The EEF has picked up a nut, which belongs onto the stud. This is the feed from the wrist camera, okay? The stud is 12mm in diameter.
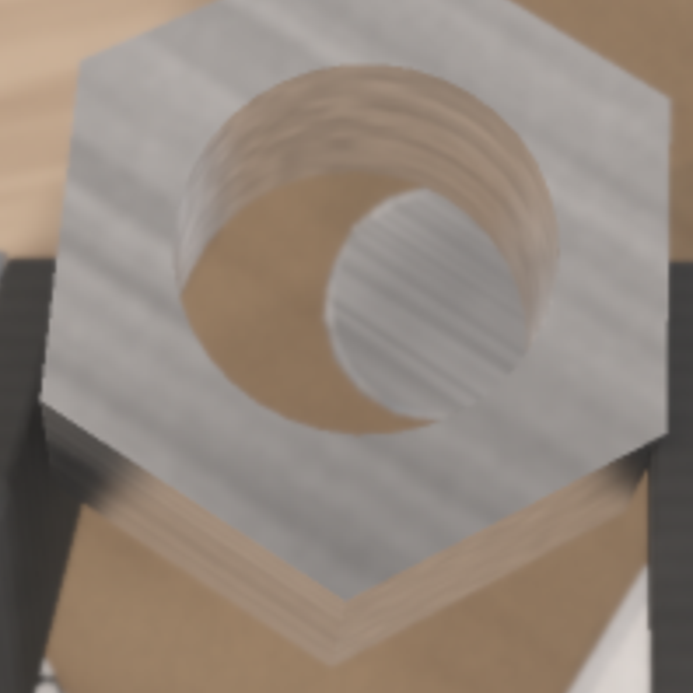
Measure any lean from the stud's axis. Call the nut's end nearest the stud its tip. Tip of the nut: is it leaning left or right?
Left.

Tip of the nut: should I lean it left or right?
Right.

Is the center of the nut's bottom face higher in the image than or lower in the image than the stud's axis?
lower

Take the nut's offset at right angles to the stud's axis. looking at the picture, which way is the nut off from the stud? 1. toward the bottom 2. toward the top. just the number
1

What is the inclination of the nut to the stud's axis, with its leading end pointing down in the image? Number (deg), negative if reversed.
18

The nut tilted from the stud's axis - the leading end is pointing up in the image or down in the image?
down
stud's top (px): (440, 303)
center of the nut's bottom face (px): (351, 339)
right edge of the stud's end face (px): (553, 303)
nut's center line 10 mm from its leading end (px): (367, 245)
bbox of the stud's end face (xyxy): [327, 189, 552, 419]
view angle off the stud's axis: 4°
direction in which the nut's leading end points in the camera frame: [-0.13, 0.48, 0.87]
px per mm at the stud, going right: 19.7
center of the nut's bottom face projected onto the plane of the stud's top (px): (440, 317)
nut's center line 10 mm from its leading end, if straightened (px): (321, 346)
